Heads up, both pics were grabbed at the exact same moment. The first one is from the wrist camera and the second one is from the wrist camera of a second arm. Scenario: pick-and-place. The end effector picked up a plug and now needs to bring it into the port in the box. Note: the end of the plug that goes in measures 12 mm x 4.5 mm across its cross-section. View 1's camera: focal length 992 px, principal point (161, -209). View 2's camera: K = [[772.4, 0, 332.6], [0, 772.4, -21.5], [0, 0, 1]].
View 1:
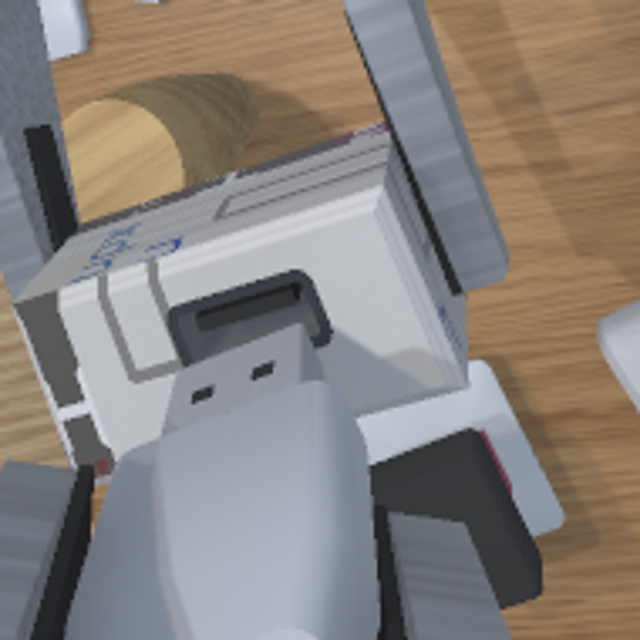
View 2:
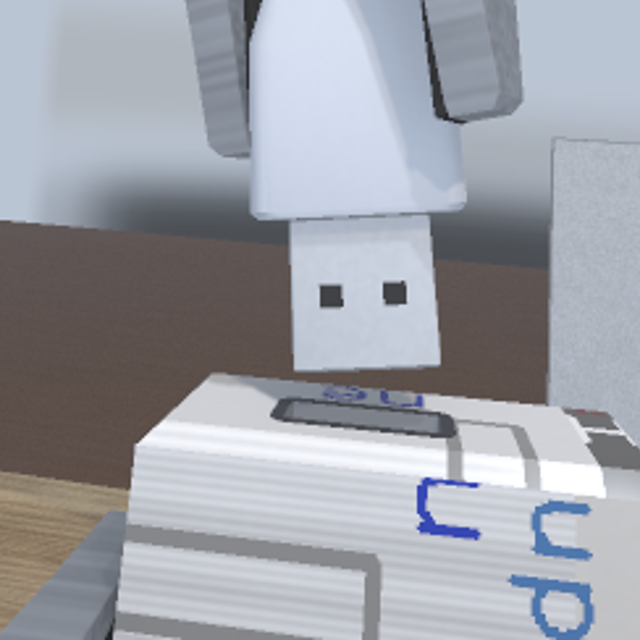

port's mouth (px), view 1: (247, 325)
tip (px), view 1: (249, 370)
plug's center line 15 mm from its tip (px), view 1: (235, 487)
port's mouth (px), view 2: (363, 416)
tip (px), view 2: (367, 365)
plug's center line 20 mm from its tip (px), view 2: (354, 123)
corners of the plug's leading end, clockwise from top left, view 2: (299, 363), (438, 358), (441, 367), (293, 373)
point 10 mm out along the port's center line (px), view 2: (370, 283)
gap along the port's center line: 3 mm
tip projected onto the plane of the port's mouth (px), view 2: (365, 409)
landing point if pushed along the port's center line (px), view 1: (256, 350)

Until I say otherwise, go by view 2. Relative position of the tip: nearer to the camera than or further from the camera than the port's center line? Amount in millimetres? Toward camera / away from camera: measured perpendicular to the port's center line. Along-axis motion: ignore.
2 mm further

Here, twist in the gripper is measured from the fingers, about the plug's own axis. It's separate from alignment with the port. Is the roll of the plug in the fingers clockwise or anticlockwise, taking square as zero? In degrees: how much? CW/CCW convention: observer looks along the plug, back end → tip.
29 deg anticlockwise

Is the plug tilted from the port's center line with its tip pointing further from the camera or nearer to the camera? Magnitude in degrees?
2 deg nearer

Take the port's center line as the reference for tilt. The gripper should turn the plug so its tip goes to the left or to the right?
So the tip goes to the left.

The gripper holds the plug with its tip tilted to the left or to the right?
The tip is tilted to the right.

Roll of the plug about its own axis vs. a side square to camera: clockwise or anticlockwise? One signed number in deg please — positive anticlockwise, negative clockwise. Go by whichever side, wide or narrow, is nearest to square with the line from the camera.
-2

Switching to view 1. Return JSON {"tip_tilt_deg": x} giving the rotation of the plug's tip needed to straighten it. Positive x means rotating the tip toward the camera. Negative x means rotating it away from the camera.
{"tip_tilt_deg": 3}
